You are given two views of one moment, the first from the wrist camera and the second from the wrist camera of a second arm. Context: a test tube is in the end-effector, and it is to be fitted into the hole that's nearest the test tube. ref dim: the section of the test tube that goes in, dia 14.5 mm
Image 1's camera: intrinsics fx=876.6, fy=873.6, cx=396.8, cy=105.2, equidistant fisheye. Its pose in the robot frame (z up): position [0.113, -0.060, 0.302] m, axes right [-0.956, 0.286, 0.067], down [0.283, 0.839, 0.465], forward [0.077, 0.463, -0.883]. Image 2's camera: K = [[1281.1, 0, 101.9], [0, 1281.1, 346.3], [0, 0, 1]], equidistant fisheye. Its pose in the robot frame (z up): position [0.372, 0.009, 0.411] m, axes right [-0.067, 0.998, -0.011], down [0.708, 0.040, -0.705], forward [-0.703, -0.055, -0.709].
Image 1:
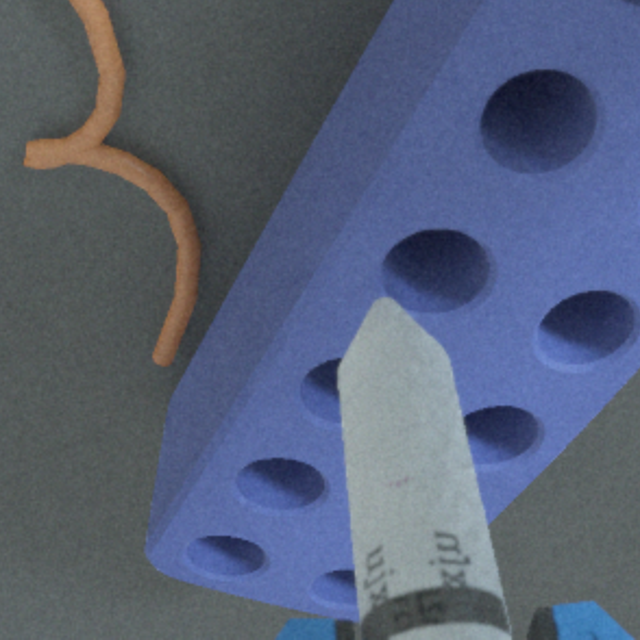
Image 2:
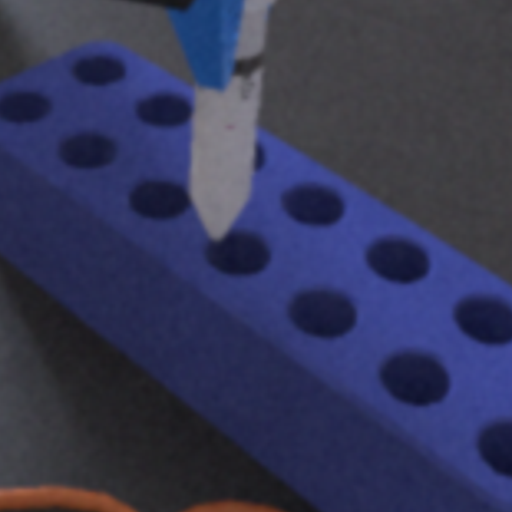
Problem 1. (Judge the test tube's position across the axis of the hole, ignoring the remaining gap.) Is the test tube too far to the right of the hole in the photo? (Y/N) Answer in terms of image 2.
N
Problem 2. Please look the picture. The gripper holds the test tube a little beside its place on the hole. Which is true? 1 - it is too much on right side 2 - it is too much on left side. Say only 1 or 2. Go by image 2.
2
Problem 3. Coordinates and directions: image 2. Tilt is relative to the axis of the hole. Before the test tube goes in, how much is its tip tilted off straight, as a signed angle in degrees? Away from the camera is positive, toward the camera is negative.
-2°
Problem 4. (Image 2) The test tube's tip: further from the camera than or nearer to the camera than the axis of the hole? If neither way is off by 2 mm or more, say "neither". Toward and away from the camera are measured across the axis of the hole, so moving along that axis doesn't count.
nearer
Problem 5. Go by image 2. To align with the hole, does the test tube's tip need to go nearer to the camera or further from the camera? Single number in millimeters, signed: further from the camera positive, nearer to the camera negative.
7.3
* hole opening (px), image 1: (436, 277)
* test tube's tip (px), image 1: (384, 307)
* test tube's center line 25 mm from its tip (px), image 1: (405, 443)
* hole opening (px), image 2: (238, 251)
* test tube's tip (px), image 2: (216, 234)
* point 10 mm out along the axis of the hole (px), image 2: (240, 220)
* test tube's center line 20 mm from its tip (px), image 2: (221, 167)
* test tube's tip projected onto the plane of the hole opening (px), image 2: (214, 268)
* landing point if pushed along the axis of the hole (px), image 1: (380, 259)
